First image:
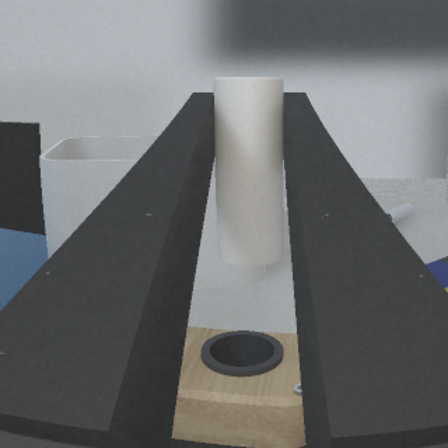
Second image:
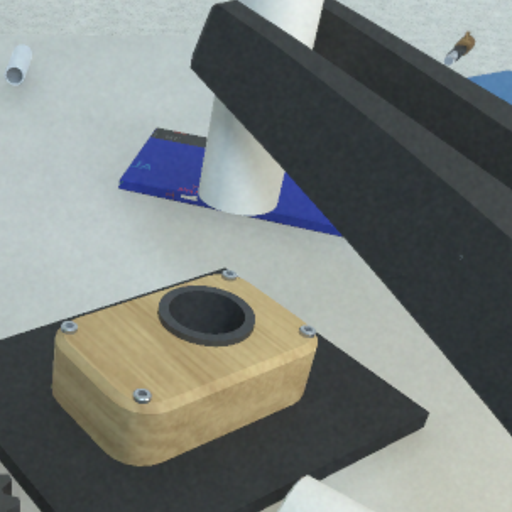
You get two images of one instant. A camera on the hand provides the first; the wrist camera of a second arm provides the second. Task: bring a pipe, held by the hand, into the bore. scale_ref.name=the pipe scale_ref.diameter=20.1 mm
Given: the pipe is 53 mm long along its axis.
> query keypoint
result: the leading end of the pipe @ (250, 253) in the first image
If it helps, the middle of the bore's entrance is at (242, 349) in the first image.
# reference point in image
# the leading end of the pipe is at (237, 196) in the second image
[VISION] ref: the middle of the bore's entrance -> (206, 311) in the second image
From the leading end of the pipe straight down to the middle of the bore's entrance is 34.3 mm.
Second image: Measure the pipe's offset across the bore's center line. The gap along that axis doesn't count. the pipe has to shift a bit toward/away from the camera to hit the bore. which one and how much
toward, 2.8 mm

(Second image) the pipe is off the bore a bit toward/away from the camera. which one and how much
away, 2.8 mm

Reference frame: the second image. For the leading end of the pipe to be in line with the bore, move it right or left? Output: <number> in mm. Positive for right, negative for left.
-2.1

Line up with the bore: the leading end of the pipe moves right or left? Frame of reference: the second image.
left
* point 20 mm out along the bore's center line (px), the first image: (240, 295)
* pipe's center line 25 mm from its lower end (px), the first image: (249, 173)
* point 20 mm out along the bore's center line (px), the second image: (219, 248)
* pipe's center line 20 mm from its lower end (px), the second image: (252, 121)
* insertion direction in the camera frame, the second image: [-0.08, 0.80, 0.59]
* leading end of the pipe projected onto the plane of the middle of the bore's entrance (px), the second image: (215, 307)
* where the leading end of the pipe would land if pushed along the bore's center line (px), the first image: (252, 349)
